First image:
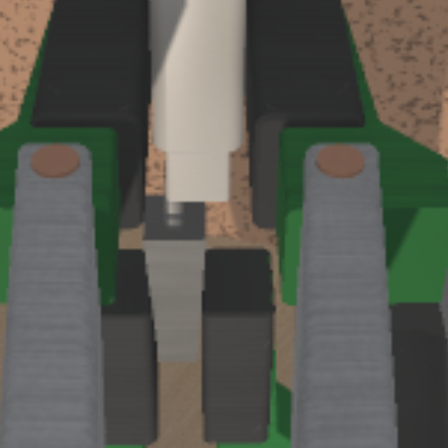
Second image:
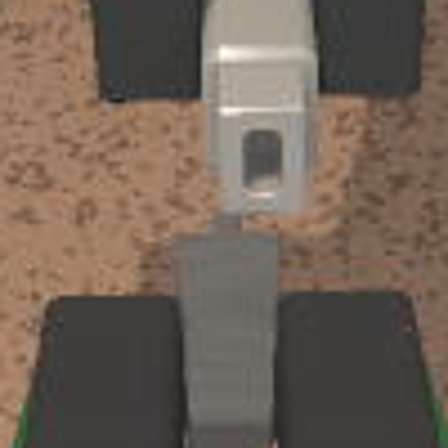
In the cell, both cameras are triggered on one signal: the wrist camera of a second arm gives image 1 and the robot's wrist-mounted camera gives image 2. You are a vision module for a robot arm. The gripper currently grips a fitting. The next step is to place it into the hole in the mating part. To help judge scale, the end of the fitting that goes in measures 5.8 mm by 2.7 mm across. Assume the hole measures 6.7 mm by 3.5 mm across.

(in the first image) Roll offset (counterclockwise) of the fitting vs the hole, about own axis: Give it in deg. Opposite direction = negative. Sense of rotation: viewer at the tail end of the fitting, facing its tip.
-1
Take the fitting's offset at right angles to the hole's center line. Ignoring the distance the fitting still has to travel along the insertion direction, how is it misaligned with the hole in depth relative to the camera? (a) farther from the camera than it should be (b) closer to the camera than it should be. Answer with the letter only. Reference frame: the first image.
a
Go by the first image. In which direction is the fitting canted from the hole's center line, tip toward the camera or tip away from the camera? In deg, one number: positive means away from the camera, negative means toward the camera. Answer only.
3
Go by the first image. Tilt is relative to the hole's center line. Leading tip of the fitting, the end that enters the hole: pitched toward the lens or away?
Away
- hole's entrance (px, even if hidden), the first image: [197, 174]
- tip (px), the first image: [173, 171]
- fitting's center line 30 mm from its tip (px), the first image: [177, 315]
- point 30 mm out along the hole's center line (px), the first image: [197, 315]
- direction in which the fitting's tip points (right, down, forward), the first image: [-0.01, -0.84, -0.54]
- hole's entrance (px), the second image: [262, 163]
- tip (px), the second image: [227, 238]
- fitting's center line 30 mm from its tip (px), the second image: [230, 409]
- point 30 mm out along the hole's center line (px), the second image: [269, 338]
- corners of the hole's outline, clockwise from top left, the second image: [243, 132], [281, 131], [281, 193], [244, 194]
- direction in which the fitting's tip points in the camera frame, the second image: [-0.02, -0.55, 0.84]
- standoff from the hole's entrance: 4.5 mm
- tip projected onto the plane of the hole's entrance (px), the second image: [227, 214]
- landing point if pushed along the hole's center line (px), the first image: [173, 147]
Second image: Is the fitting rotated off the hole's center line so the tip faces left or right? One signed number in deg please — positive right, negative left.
0
